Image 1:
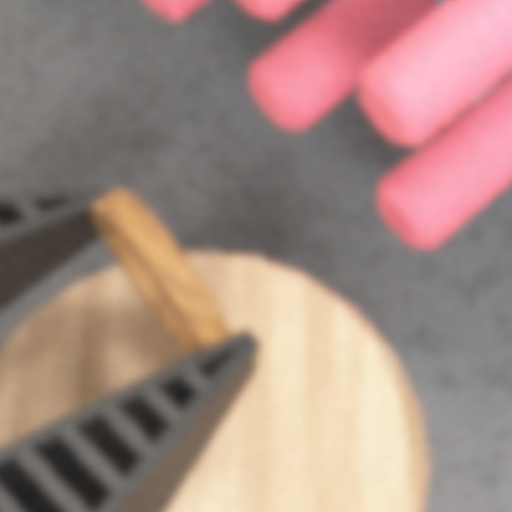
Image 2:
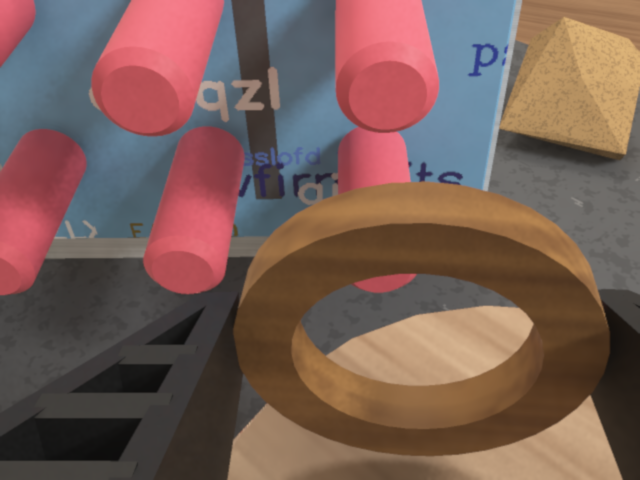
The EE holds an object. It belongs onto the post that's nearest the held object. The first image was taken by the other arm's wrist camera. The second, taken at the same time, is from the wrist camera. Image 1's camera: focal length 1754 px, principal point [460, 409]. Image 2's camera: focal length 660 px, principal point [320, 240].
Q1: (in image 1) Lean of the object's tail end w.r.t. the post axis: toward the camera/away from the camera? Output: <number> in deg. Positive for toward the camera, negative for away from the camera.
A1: -2
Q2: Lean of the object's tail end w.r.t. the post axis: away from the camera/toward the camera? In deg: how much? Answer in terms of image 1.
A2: Away, 2°
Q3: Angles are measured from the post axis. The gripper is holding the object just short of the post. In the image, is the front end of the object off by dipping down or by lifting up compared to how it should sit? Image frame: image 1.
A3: down
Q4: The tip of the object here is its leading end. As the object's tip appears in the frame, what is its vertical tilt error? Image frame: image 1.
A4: Tip tilted down
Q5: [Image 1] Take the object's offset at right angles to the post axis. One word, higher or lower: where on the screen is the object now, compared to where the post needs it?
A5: higher
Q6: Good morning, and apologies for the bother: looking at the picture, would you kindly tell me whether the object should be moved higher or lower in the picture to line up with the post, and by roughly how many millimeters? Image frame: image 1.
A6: Lower, by 1 mm
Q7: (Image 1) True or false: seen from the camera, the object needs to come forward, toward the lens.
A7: False
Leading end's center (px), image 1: [179, 273]
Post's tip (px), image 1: [382, 114]
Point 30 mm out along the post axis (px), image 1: [252, 222]
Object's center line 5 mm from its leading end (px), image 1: [154, 290]
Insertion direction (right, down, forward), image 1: [0.72, -0.65, 0.24]
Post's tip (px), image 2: [387, 96]
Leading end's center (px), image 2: [414, 316]
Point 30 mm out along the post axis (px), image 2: [402, 228]
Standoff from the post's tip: 46 mm
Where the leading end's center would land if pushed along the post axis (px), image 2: [387, 82]
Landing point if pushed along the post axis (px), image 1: [381, 107]
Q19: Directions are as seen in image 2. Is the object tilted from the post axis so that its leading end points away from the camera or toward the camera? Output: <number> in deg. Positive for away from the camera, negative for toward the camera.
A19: 1
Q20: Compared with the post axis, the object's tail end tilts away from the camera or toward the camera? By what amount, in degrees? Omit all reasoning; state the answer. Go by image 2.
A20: Toward, 1°
